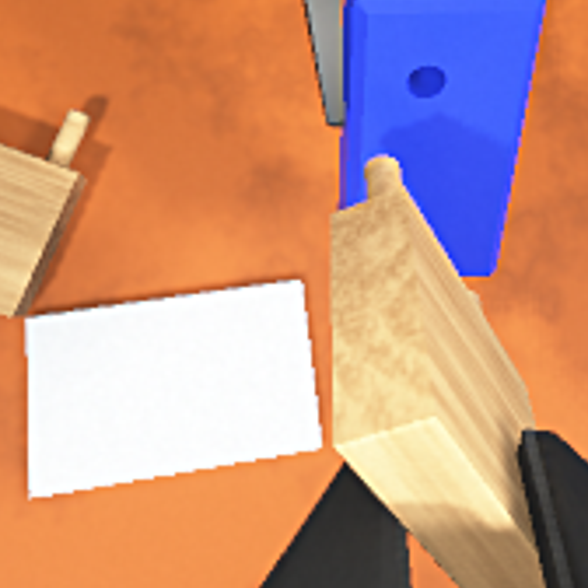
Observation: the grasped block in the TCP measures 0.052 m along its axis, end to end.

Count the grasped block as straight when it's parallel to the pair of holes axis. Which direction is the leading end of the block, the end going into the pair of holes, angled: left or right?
right
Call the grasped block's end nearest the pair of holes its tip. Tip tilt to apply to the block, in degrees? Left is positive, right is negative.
+3°
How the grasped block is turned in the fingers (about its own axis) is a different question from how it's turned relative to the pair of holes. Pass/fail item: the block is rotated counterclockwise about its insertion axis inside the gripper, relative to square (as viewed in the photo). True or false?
True
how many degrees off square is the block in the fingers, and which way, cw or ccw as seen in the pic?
28° ccw
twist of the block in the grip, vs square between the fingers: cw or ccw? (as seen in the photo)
ccw
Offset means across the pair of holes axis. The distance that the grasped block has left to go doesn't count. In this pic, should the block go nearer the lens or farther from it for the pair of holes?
Nearer
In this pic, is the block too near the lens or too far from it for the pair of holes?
Too far
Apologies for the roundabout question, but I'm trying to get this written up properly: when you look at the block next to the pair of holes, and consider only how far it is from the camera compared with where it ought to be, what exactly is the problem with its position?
It's too far from the camera
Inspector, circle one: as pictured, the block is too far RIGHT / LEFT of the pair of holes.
Left
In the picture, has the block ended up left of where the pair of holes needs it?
Yes
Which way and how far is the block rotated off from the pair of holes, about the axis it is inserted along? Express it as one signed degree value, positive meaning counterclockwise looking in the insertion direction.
+28°
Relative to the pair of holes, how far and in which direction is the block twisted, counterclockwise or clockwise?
It's twisted 28° counterclockwise.
